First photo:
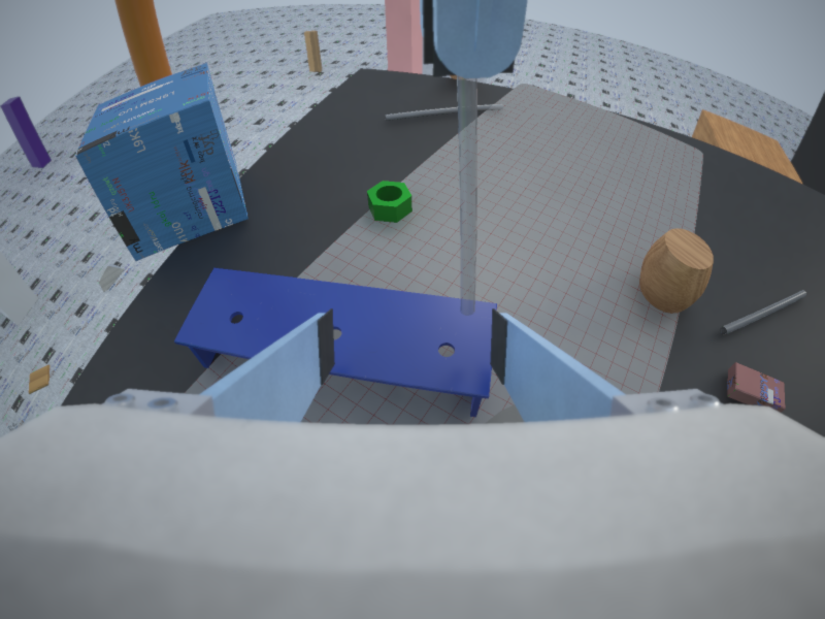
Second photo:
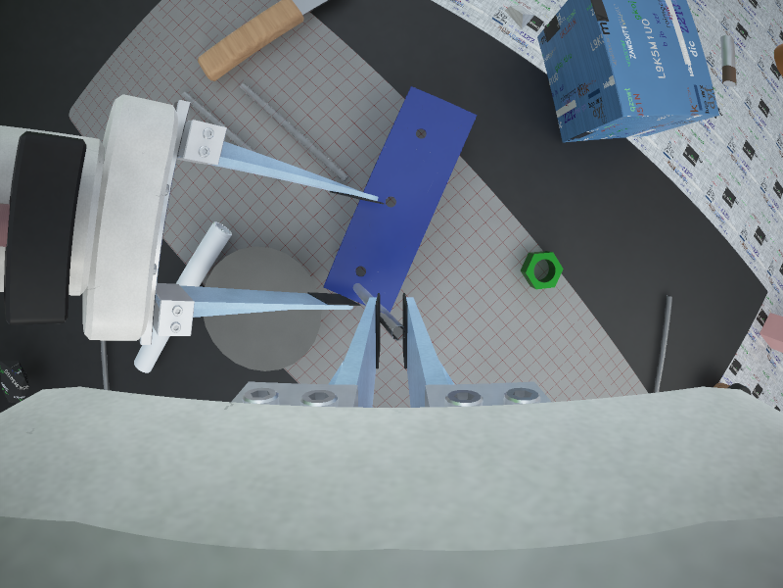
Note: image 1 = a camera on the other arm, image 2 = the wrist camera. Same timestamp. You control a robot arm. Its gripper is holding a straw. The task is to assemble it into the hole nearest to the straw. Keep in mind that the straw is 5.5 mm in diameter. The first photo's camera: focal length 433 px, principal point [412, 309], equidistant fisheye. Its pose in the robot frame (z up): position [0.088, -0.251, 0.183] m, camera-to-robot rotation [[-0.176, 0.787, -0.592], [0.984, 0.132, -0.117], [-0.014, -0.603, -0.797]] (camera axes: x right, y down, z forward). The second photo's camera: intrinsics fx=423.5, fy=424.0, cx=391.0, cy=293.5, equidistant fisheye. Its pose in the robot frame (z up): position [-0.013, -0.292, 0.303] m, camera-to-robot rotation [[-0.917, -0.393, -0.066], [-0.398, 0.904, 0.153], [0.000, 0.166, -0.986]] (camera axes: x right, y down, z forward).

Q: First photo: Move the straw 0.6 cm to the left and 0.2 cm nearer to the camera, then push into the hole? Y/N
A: No. Tilt the straw's tail end 5.0° to the right and 10.8° nearer to the camera, pivoting on its tip. Then make that move, and guide it straight in.
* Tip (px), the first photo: [467, 310]
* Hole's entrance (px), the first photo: [446, 349]
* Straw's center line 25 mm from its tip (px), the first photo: [468, 254]
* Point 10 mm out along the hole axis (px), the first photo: [447, 336]
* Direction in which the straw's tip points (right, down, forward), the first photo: [0.07, 0.75, 0.66]
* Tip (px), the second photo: [357, 287]
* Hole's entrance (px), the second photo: [360, 271]
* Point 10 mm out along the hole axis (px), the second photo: [359, 273]
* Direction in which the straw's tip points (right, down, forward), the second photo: [-0.21, -0.15, 0.97]
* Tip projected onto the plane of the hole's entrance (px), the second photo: [360, 281]
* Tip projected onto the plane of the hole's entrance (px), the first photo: [462, 346]
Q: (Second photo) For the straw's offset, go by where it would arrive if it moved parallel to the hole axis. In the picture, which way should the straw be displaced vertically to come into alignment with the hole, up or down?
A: Up
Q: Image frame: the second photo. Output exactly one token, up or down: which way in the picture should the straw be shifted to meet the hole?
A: up
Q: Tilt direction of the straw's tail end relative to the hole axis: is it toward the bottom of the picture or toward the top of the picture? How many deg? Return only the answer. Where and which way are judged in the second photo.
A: 0.5° up
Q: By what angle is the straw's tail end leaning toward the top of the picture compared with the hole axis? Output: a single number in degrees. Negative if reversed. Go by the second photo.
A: 0.5
